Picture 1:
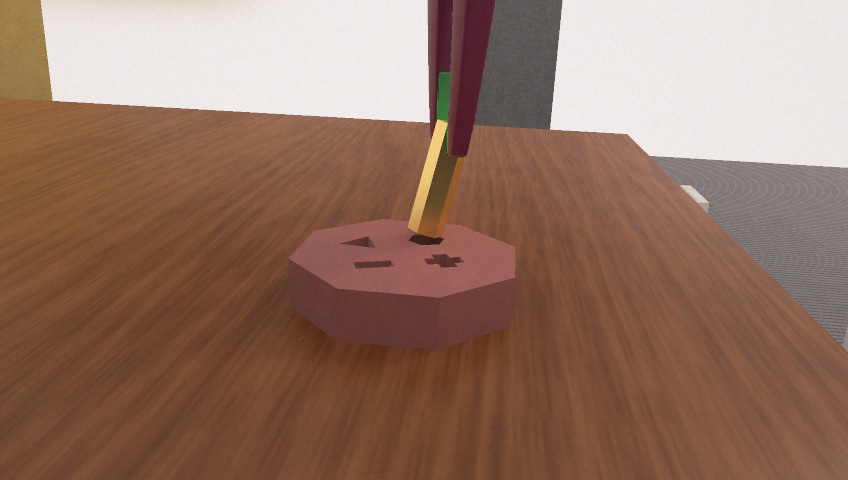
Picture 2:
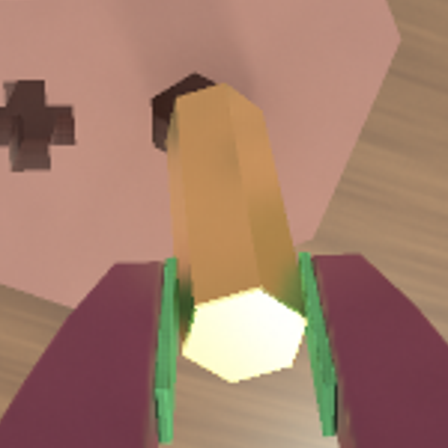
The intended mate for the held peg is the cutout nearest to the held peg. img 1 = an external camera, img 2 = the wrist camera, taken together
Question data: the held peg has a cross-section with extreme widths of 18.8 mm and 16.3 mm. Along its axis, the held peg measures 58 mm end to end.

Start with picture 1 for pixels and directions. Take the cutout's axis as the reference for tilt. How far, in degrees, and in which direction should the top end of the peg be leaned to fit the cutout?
13° to the left
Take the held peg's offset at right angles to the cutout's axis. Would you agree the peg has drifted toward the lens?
No
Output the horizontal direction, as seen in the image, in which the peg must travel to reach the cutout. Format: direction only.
right
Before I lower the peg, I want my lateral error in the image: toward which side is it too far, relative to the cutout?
The left.
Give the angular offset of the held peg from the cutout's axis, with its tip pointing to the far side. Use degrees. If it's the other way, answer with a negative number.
-5
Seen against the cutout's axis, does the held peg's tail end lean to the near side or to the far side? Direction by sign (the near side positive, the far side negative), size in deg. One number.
-5
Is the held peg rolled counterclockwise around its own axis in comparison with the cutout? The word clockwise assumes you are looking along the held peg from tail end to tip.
No
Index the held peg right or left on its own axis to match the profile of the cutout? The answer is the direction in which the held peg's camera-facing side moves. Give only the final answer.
Right
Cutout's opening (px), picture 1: (426, 239)
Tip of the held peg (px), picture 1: (424, 232)
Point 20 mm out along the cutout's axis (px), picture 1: (427, 202)
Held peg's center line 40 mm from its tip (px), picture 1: (445, 158)
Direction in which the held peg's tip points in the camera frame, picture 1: [-0.27, 0.94, 0.23]
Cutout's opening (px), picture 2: (196, 121)
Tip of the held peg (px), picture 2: (213, 124)
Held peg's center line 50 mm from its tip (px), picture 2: (240, 302)
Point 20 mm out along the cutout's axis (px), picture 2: (201, 156)
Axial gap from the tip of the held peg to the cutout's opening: 2.9 mm
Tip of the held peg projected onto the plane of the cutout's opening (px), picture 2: (213, 120)
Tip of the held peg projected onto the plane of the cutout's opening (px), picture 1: (424, 237)
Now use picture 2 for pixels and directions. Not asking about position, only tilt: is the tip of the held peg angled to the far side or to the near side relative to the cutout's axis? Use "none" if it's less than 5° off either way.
Near side
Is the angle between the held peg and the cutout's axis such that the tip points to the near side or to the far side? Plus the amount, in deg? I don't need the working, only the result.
Near side, 14°
